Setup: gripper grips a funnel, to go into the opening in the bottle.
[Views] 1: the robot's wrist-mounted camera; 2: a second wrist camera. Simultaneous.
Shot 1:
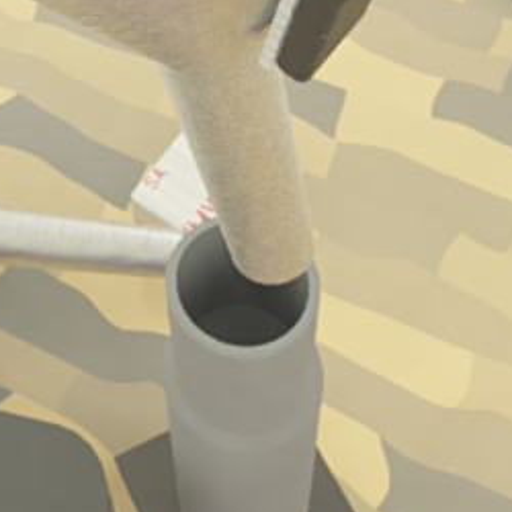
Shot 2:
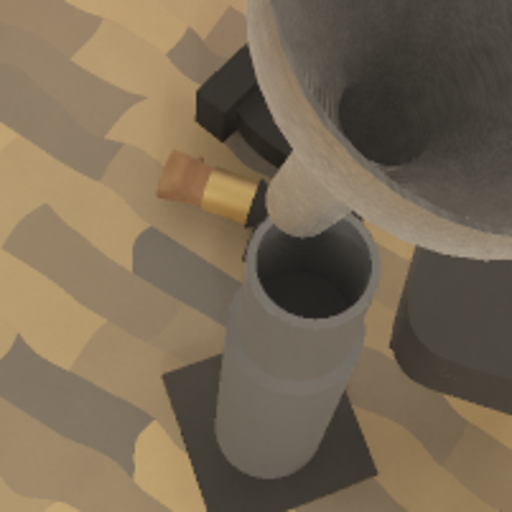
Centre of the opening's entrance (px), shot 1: (241, 281)
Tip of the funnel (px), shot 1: (272, 246)
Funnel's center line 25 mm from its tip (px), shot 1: (240, 136)
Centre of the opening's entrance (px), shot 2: (314, 263)
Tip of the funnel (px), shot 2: (301, 201)
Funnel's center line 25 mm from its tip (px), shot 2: (343, 160)
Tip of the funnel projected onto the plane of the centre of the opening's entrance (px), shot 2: (292, 243)
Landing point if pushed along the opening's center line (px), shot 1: (270, 301)

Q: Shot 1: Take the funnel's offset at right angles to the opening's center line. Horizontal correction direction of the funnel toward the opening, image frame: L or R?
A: L

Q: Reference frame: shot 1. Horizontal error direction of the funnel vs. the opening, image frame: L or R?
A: R

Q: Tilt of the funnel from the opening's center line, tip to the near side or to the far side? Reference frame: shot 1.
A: Near side

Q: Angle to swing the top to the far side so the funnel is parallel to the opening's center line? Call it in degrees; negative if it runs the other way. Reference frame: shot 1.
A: -7

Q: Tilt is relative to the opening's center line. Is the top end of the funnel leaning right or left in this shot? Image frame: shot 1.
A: Left.

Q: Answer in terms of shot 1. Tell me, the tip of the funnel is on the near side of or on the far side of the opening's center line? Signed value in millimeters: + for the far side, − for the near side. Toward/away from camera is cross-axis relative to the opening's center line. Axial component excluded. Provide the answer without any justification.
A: -2.8
